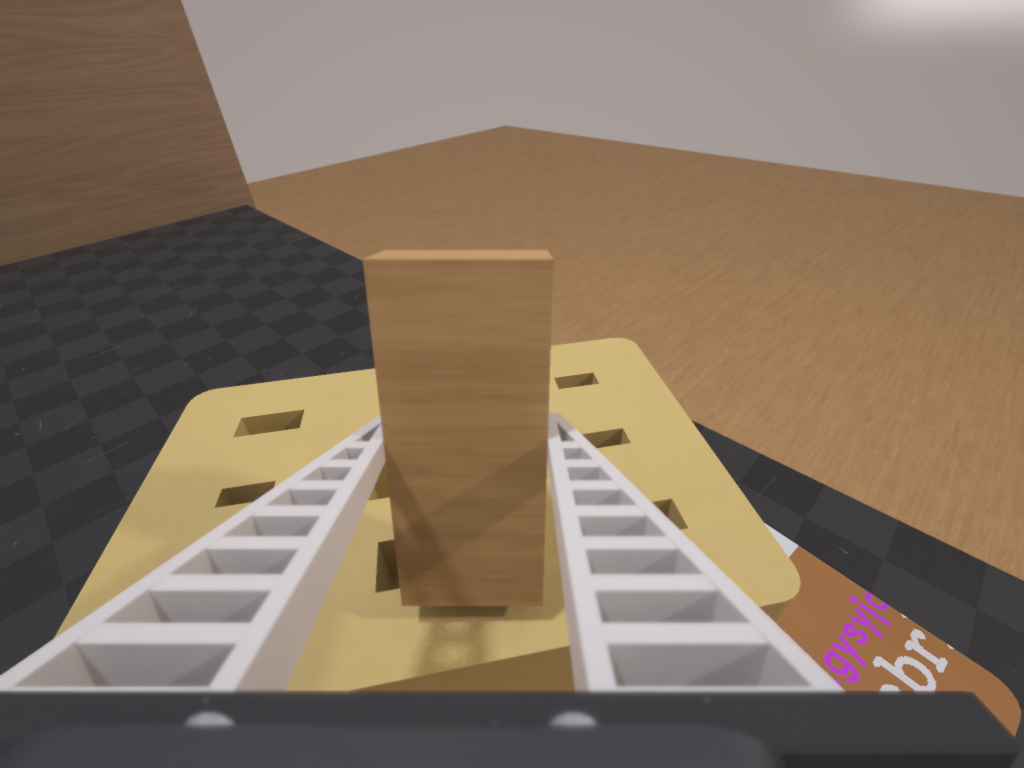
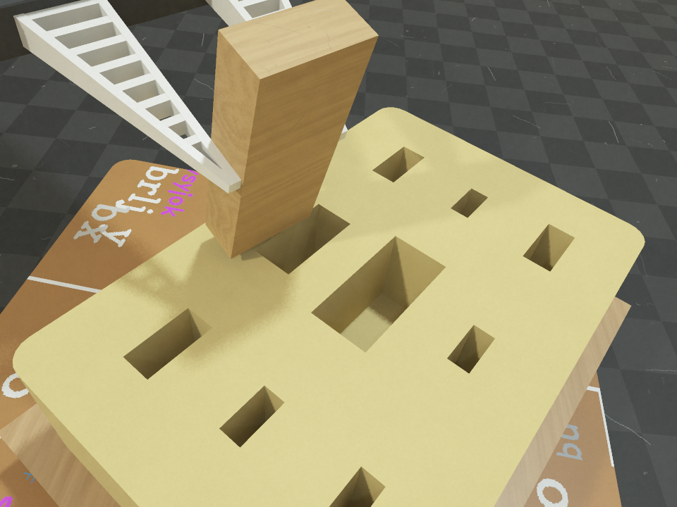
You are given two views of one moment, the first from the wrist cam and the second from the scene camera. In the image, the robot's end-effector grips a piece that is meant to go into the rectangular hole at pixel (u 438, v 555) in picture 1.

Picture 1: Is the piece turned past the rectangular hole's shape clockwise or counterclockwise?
clockwise

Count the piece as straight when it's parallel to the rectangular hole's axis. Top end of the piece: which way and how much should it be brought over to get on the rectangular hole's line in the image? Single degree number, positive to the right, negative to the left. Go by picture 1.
-6°

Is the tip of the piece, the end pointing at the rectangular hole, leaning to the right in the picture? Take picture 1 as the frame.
No

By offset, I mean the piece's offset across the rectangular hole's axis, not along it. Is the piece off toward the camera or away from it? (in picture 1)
toward

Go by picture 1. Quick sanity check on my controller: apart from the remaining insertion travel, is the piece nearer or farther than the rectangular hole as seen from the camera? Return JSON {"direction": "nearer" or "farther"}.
{"direction": "nearer"}

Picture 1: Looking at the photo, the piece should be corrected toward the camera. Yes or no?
No

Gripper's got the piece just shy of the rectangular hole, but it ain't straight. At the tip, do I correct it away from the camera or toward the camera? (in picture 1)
Away

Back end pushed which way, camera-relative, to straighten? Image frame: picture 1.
Toward the camera.

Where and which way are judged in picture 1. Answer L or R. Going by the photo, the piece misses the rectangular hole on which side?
R

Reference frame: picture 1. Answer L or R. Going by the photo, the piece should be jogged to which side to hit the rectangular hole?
L

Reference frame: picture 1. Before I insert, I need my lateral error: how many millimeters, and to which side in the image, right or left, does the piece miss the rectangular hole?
10 mm, right
